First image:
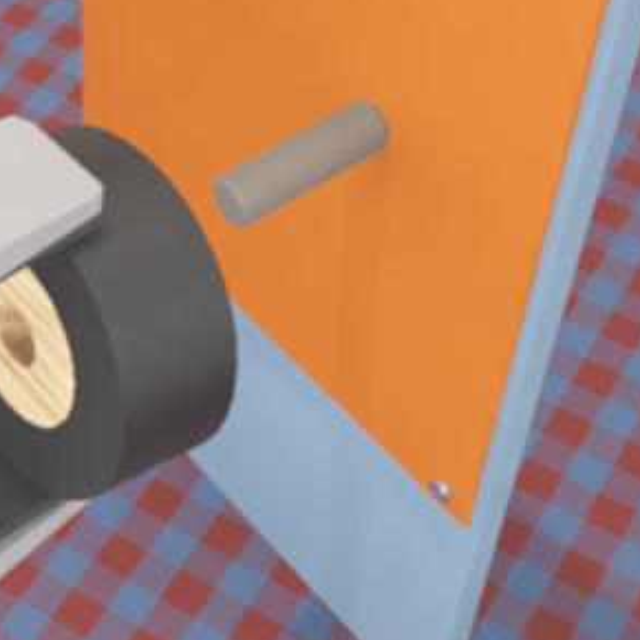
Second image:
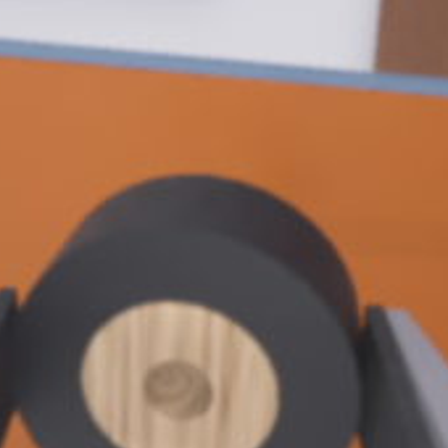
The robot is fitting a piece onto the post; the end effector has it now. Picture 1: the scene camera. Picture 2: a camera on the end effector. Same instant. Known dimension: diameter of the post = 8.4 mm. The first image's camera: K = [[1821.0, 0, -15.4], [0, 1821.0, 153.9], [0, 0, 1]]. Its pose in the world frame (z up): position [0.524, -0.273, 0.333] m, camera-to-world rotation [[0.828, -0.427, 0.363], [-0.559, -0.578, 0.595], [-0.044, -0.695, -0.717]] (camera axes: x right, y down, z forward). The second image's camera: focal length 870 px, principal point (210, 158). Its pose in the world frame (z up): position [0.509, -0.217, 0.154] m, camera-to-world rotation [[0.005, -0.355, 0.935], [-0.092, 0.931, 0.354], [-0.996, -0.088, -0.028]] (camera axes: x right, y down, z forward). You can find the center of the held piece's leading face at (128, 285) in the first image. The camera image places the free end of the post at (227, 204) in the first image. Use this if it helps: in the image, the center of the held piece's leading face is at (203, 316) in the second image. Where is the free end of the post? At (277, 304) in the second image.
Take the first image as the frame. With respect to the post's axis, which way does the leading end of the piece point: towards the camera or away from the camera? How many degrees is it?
7.3 degrees away
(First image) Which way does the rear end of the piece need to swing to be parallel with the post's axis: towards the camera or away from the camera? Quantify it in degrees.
7.3 degrees away
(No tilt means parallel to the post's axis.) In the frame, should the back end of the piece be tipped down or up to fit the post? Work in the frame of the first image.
down
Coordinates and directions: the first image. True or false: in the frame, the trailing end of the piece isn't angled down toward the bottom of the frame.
True
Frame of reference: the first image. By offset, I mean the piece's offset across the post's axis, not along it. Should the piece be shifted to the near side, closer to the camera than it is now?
No
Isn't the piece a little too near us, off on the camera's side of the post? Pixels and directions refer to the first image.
Yes
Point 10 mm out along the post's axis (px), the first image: (173, 234)
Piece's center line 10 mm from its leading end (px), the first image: (67, 312)
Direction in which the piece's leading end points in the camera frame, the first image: [0.83, -0.31, 0.47]
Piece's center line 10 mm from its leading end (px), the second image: (190, 354)
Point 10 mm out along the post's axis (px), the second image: (281, 334)
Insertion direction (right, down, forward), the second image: [0.01, -0.36, 0.93]
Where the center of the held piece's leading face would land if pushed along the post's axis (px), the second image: (205, 231)
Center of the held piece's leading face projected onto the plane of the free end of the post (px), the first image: (294, 191)
